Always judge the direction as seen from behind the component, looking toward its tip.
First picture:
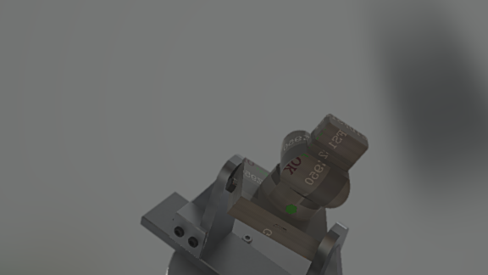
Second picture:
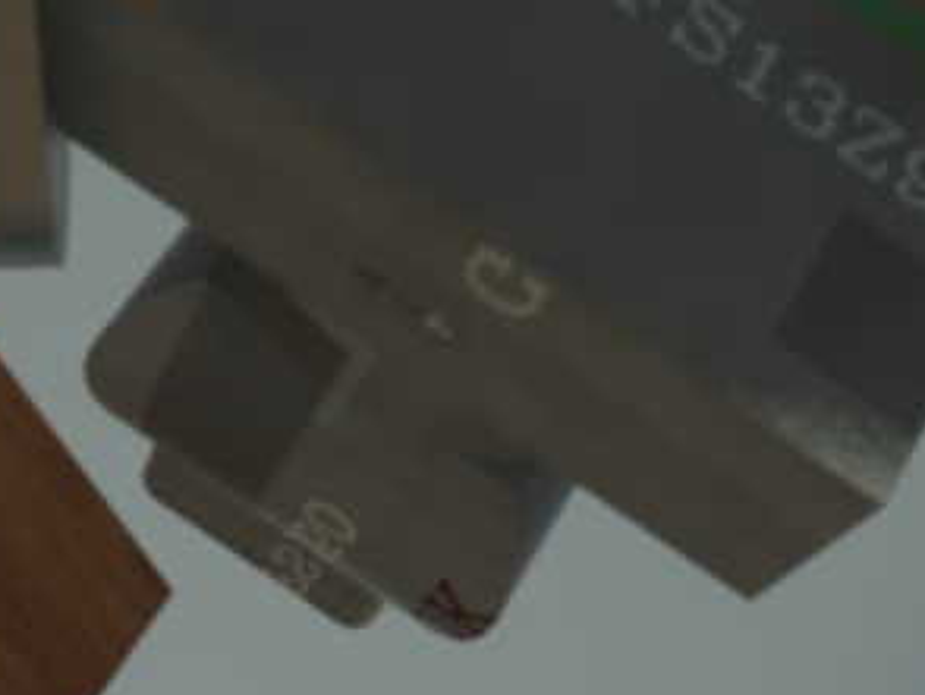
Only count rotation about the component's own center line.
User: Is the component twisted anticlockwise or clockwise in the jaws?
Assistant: clockwise
